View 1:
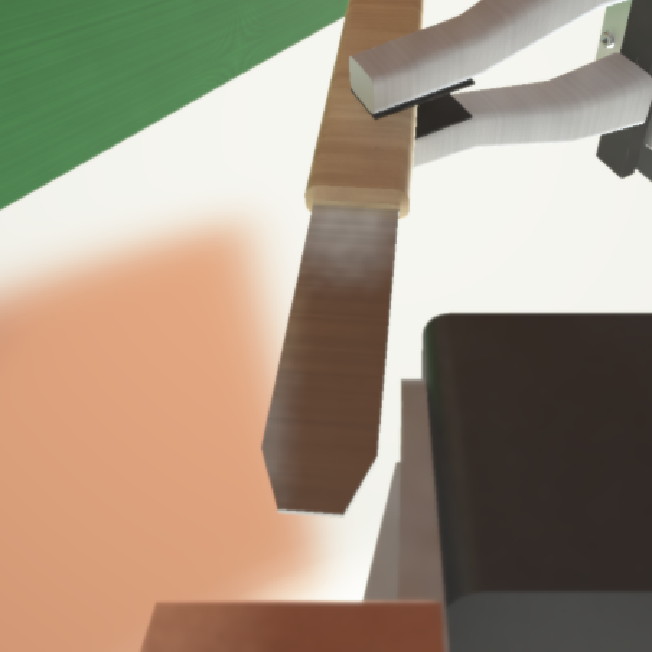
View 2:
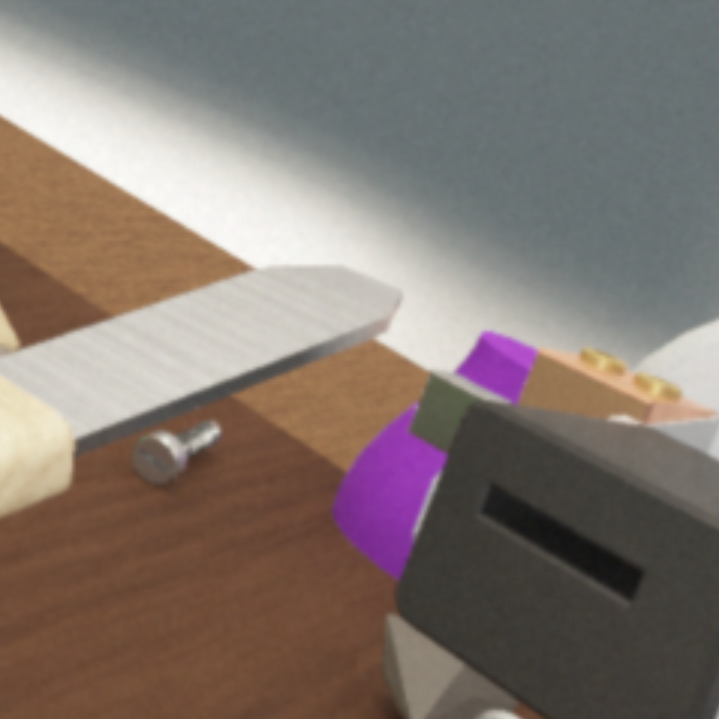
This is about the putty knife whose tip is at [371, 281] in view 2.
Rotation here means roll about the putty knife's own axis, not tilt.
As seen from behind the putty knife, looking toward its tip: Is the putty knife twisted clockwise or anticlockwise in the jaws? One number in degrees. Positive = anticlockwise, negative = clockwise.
1
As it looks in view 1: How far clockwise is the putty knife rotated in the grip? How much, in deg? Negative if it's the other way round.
1
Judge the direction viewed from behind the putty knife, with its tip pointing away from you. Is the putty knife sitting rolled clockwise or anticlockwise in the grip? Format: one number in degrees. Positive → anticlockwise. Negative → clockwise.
1
